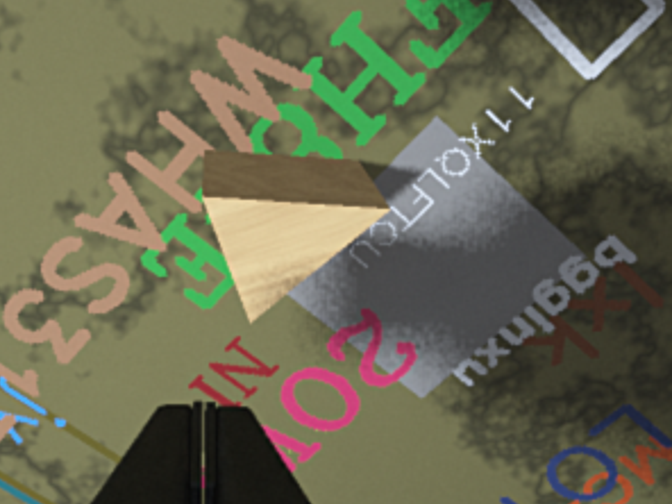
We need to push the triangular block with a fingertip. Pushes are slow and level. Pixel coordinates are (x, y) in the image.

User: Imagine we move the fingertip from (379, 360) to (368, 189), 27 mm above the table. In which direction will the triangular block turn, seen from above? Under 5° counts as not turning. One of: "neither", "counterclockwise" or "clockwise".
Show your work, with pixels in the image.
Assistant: In the image, it goes mostly up.
The center of mass is at (273, 215). Projected to the push's height, it's at (276, 229).
The push's line passes right of the center of mass.
Pushing up, right of the center of mass, turns it counterclockwise.
Answer: counterclockwise
